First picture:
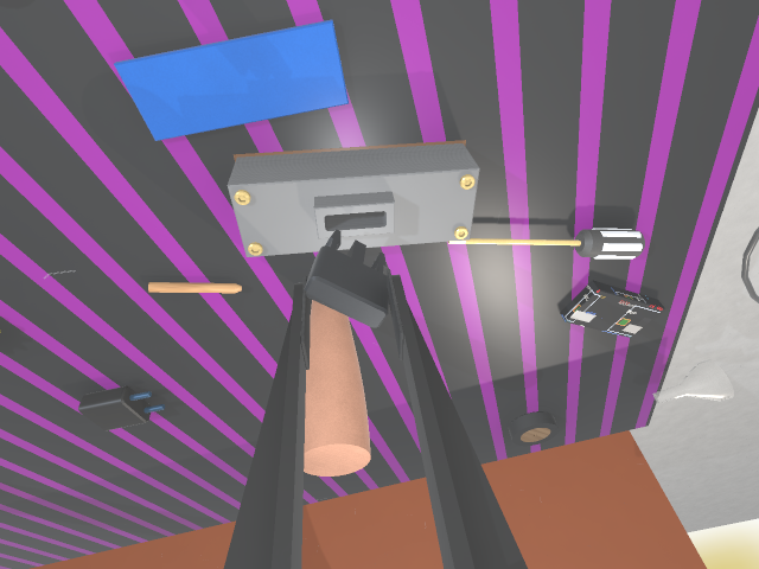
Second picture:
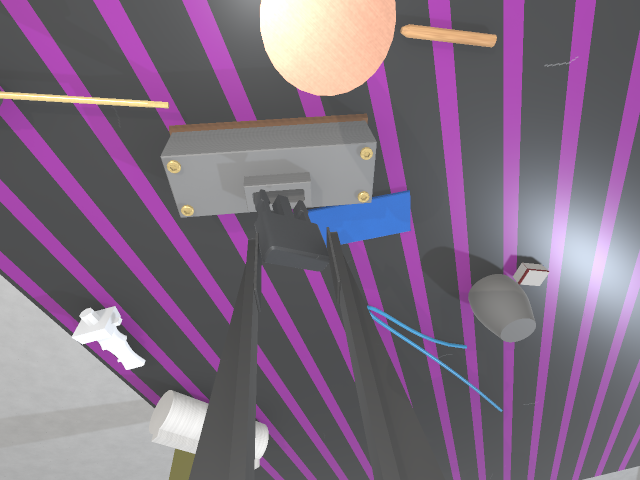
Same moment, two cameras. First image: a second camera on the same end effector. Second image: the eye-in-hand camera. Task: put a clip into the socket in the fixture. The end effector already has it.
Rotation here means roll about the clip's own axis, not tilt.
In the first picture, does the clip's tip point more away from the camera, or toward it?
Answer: away
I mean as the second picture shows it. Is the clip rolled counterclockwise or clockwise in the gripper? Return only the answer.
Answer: clockwise
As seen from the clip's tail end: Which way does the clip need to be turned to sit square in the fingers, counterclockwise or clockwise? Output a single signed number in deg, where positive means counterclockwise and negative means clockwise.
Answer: +31.1
